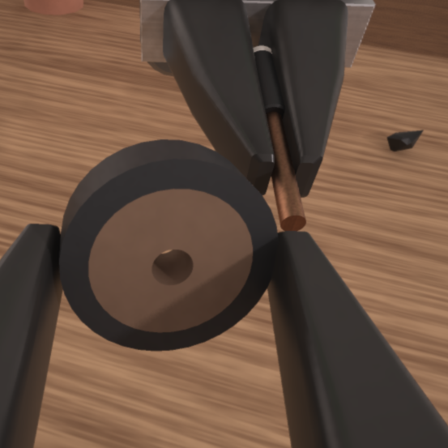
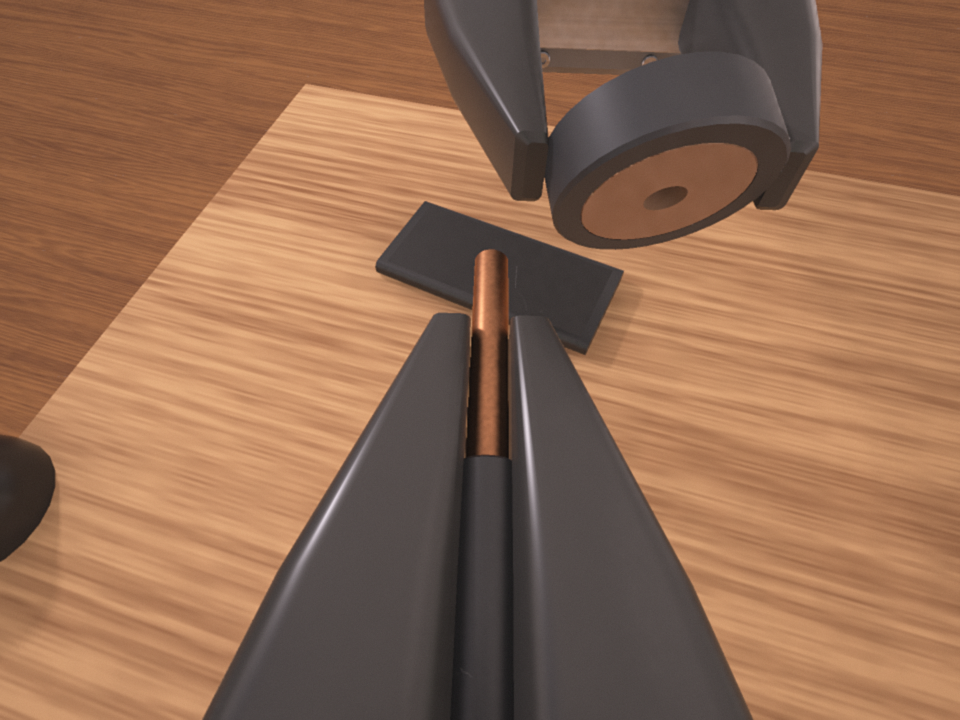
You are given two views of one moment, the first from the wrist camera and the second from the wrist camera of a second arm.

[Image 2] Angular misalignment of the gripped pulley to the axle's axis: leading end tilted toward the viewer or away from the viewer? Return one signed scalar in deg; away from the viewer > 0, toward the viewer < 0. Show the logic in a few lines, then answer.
Leading end at x=665, y=198
10 mm back along its center line: x=653, y=153
If it were straight, that would be at x=656, y=168
The difference has a component of 17.7 px toward the viewer
At about 4.38 px/mm, that's 17.7 / 4.38 = 4.0 mm
Its rear end leans asin(4.0 / 10) = 24° that way, so its leading end points away from the viewer
Final answer: +24

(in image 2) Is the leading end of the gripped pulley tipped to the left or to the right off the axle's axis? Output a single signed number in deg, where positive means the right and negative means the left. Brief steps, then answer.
Leading end at x=665, y=198
10 mm back along its center line: x=653, y=153
If it were straight, that would be at x=656, y=168
The difference has a component of 3.8 px to the left
At about 5.3 px/mm, that's 3.8 / 5.3 = 0.7 mm
Its rear end leans asin(0.7 / 10) = 4° that way, so its leading end points to the right
Final answer: +4

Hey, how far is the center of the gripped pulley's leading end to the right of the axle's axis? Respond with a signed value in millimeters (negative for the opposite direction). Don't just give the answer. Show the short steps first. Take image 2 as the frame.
Leading end at x=665, y=198, axle at x=491, y=262
Gap along the axis ≈ 11.7 mm
Pushed straight on, it lands at x=676, y=239
Its miss has a component of 186.8 px to the right
Scale that way ≈ 5.57 px/mm
Offset = 186.8 / 5.57 = 33.5 mm
Final answer: +33.5
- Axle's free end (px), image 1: x=293, y=223
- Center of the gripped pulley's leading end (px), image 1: x=161, y=237
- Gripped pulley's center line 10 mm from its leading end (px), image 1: x=169, y=260
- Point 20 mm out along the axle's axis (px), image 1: x=307, y=290
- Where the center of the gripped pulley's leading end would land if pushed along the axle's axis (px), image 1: x=162, y=199
